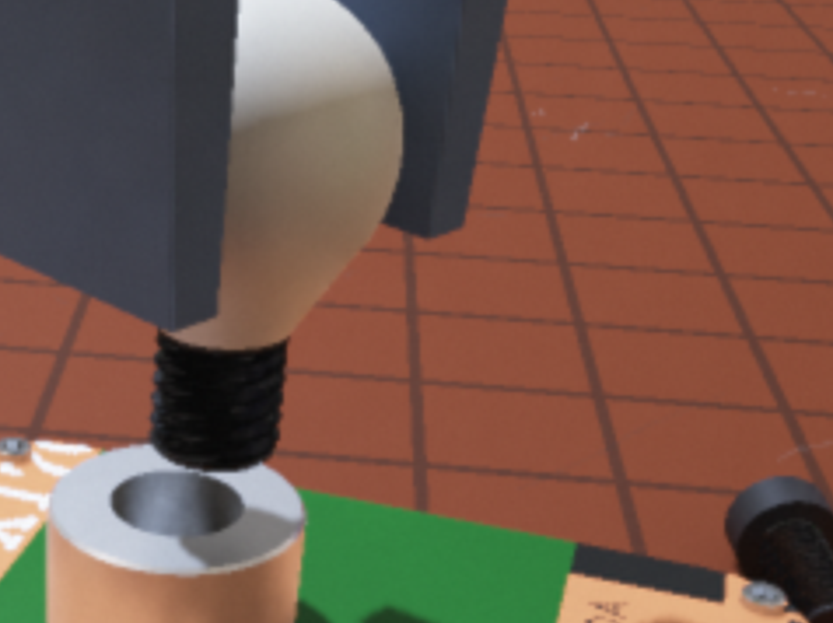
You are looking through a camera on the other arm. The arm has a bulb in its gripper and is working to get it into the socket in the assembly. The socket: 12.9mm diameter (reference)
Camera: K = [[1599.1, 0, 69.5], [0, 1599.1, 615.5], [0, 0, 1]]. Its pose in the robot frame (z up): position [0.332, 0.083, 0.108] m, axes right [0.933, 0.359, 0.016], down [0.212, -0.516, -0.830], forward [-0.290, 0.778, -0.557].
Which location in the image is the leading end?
(213, 445)
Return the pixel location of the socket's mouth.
(176, 502)
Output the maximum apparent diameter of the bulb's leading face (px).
126 px
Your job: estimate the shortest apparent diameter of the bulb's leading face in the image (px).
57 px
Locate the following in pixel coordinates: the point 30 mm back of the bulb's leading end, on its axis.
(241, 113)
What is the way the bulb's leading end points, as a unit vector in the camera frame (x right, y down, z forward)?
[-0.03, 0.84, 0.54]
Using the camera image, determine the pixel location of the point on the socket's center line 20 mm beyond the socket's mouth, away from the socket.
(188, 305)
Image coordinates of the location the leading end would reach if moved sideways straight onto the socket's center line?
(181, 429)
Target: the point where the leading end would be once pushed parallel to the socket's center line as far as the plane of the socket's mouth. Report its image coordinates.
(207, 518)
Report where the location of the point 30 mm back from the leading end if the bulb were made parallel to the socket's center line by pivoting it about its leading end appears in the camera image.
(237, 114)
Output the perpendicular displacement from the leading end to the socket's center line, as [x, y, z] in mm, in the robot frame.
[-3.6, 1.8, 0.0]
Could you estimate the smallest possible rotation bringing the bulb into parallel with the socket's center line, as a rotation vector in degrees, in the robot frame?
[1, 0, 0]
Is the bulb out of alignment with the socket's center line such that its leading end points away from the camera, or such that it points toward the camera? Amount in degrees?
Toward, 1°
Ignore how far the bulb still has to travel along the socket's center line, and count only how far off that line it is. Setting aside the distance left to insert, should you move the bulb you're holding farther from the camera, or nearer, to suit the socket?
Farther
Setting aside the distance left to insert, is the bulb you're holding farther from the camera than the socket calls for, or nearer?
Nearer
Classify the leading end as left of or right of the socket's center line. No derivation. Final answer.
Right
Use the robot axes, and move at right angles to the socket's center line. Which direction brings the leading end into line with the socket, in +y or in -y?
+y
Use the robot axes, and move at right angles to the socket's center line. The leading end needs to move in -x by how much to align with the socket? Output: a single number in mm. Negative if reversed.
4
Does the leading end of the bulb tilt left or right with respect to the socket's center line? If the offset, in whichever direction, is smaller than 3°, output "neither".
neither
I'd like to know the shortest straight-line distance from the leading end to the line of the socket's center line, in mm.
4 mm
